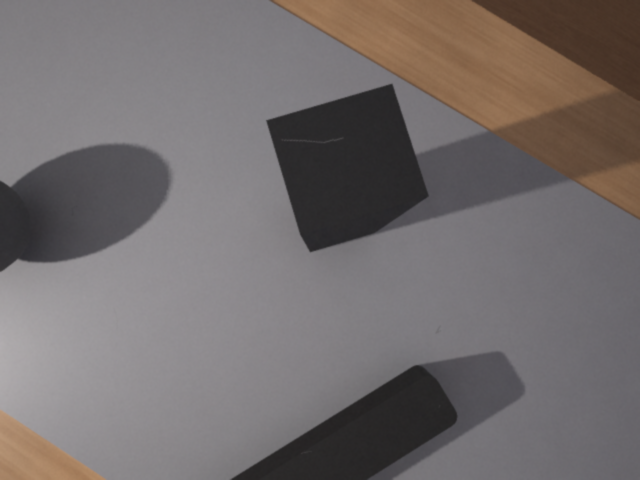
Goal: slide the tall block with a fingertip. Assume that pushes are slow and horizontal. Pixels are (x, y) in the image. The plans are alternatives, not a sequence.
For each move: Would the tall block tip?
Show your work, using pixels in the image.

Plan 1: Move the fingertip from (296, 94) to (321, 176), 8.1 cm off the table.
Center of mass: (338, 195)
The push is 8.1 cm up, and the edge of the base is 1.8 cm past the center of mass.
Tipping takes table friction over about 0.2, and most tables have more.
Answer: Yes

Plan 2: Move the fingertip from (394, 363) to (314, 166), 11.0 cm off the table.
Center of mass: (338, 195)
The push is 11.0 cm up, and the edge of the base is 1.8 cm past the center of mass.
Tipping takes table friction over about 0.2, and most tables have more.
Answer: Yes
